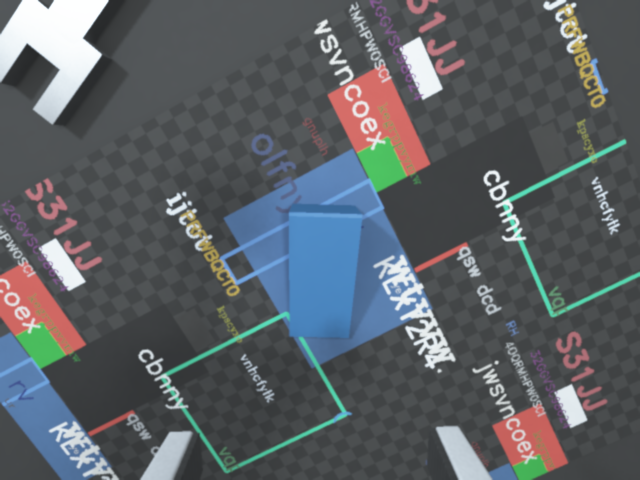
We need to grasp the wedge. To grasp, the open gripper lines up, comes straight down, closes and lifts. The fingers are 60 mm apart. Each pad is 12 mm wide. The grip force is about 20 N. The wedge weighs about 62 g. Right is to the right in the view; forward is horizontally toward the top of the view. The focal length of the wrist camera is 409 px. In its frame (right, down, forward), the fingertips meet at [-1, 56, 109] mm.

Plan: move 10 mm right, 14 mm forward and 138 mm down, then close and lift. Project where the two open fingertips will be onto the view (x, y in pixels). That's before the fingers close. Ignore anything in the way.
[279, 262] and [381, 261]

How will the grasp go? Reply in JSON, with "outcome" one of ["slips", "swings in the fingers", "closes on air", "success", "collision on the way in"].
{"outcome": "success"}

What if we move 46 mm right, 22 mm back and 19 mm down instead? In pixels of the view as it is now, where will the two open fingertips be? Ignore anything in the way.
[363, 466] and [547, 462]

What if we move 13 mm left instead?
[150, 450] and [377, 446]
